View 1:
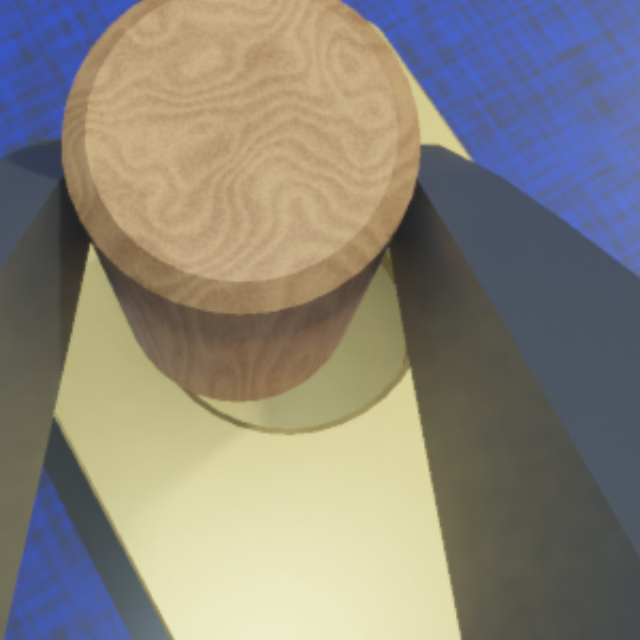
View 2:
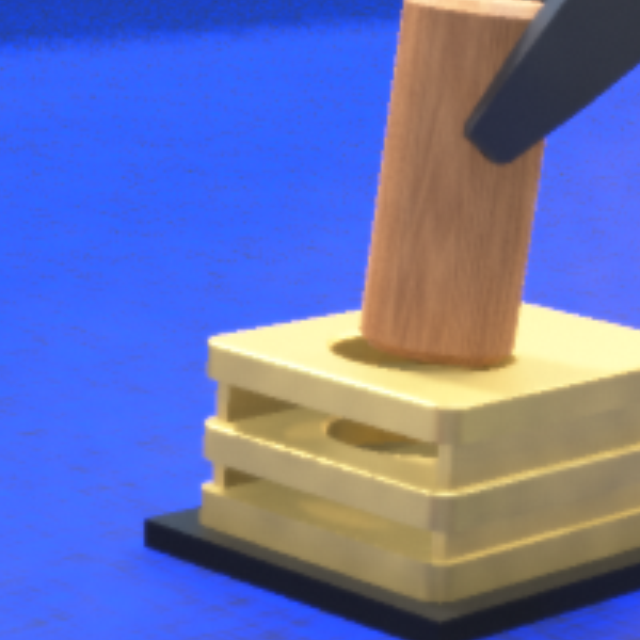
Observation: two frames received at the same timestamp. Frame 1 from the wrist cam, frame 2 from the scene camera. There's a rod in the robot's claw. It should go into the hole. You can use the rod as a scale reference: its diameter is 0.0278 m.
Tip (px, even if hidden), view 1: x=239, y=287
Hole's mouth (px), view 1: x=287, y=288
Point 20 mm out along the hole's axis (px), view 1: x=290, y=236
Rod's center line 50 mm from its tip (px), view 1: x=241, y=171
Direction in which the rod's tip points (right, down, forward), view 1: [-0.05, 0.34, 0.94]
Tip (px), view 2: x=434, y=350
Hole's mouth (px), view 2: x=423, y=349
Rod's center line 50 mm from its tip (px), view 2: x=475, y=68
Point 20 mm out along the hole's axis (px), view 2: x=430, y=239
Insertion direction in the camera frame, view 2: [-0.04, 0.96, 0.29]
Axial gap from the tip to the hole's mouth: 1.2 mm
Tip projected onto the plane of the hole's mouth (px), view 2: x=434, y=357
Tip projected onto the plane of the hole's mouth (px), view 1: x=240, y=289
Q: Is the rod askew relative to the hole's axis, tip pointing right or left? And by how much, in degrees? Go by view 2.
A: Left, 4°
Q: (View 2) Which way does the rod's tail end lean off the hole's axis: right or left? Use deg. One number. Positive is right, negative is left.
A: 4
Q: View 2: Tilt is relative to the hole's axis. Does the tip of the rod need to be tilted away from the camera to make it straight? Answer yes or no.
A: yes
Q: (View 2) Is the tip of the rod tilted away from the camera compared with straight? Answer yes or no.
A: no
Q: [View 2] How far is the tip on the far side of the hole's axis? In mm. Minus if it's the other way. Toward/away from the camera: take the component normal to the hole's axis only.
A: -5.5
